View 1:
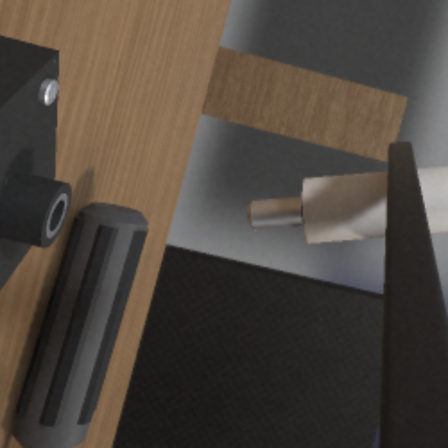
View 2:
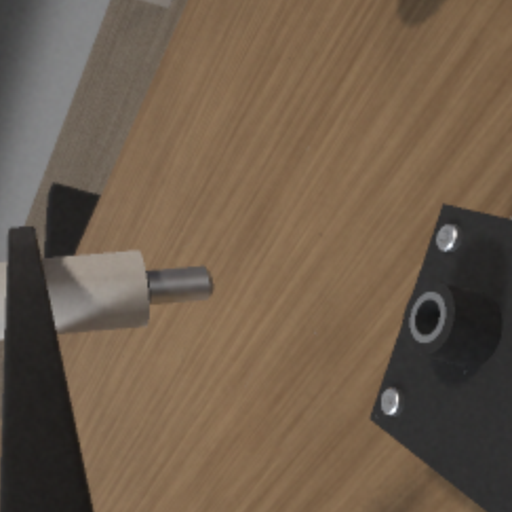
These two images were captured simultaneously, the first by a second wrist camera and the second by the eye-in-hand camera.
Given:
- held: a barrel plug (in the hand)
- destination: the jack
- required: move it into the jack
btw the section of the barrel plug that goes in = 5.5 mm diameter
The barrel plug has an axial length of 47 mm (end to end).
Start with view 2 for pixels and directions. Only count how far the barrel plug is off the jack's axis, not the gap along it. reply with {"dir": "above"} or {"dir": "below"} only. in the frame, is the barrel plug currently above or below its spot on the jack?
{"dir": "below"}
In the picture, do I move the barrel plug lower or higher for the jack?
Move it higher in the picture.
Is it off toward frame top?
No
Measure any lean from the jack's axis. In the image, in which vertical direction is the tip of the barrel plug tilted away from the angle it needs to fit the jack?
Up
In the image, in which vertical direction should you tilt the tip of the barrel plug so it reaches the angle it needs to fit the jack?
Down
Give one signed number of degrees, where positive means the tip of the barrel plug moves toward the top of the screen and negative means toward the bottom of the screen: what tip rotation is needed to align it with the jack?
-20
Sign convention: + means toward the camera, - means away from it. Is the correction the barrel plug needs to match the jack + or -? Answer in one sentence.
The correction is +.
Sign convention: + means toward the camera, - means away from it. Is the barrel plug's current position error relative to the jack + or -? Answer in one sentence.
The error is -.
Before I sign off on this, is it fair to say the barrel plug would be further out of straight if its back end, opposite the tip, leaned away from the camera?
Yes
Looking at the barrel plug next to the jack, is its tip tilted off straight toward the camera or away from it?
Its tip is tilted off toward the camera.
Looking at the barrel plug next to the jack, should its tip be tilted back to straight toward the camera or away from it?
Its tip should be tilted back away from the camera.
